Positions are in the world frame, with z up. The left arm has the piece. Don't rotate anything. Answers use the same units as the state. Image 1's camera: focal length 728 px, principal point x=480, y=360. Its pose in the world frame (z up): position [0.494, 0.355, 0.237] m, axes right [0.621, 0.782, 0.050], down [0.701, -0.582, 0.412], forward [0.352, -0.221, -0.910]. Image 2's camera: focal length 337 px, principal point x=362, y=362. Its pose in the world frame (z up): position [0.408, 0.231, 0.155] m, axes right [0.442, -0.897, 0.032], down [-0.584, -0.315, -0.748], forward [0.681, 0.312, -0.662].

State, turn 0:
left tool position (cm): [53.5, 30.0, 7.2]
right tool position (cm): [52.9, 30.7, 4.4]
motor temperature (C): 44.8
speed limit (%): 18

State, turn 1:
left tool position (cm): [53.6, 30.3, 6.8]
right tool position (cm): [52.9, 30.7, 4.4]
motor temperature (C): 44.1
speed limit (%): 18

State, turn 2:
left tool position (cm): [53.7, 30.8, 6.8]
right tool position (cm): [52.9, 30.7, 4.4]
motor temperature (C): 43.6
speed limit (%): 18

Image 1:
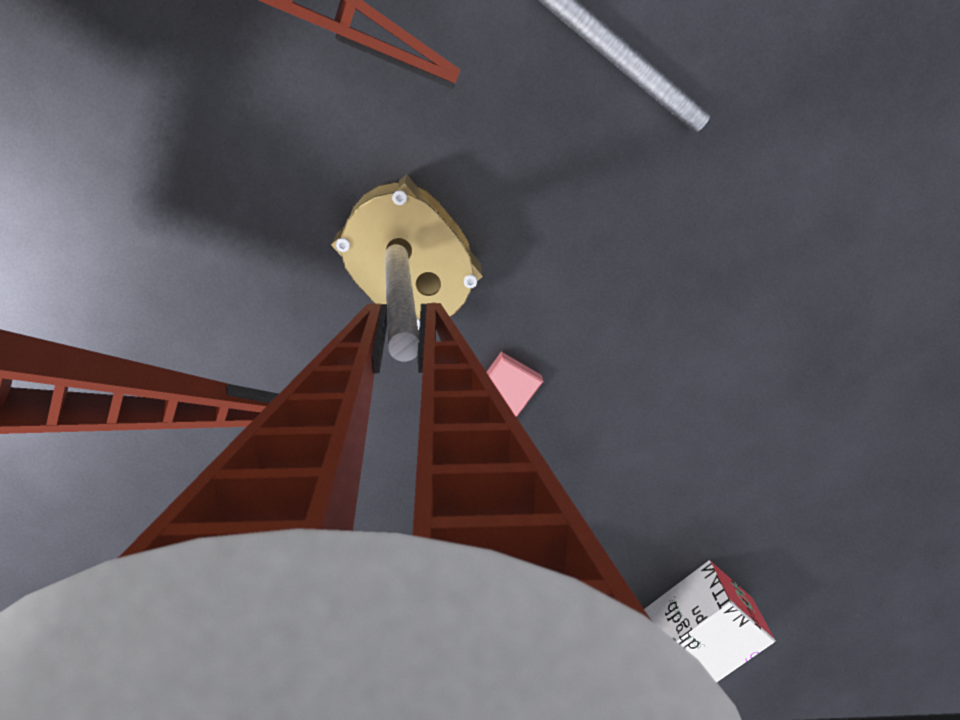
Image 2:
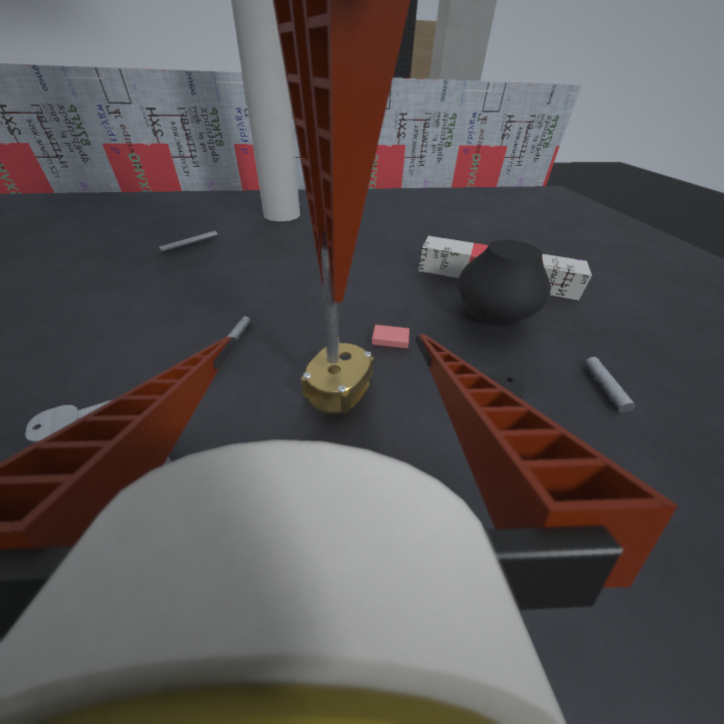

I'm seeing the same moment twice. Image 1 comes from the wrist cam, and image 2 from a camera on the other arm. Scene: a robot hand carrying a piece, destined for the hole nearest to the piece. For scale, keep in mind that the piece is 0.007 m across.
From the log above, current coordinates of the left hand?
[53.7, 30.8, 6.8]
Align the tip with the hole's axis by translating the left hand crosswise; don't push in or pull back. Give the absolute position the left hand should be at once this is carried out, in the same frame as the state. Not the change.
[53.8, 30.8, 6.8]
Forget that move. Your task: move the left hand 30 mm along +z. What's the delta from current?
[0.0, 0.0, 3.0]
